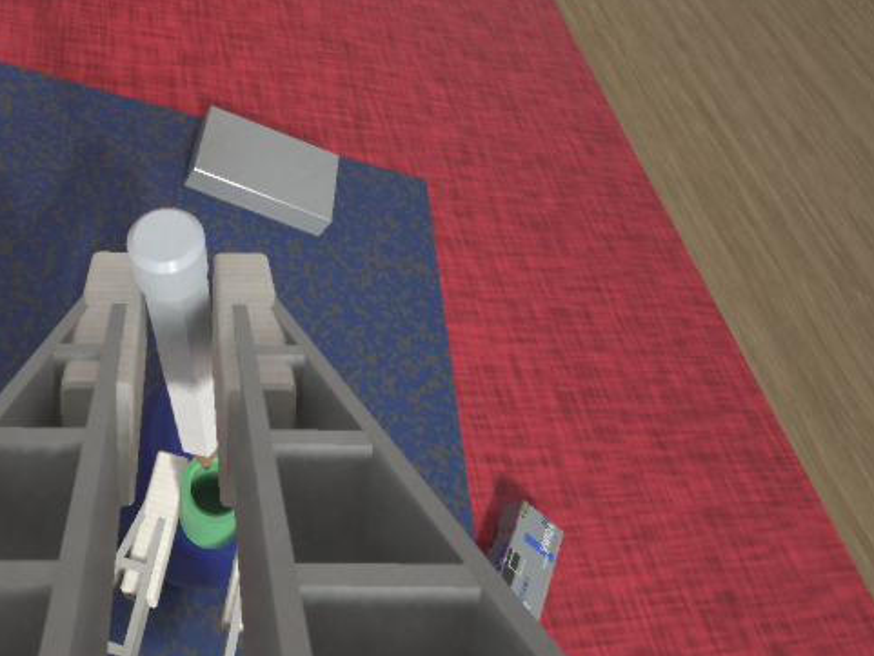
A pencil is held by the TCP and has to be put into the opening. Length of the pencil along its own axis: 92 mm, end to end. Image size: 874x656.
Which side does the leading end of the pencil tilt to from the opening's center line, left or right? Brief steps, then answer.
Leading end at (207, 467)
50 mm back along its center line: (190, 373)
If it were straight, that would be at (217, 374)
The difference has a component of 27.2 px left
At about 5.89 px/mm, that's 27.2 / 5.89 = 4.6 mm
Its rear end leans asin(4.6 / 50) = 5° that way, so its leading end points right
=> right
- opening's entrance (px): (215, 486)
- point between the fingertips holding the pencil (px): (179, 302)
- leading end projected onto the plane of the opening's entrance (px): (205, 486)
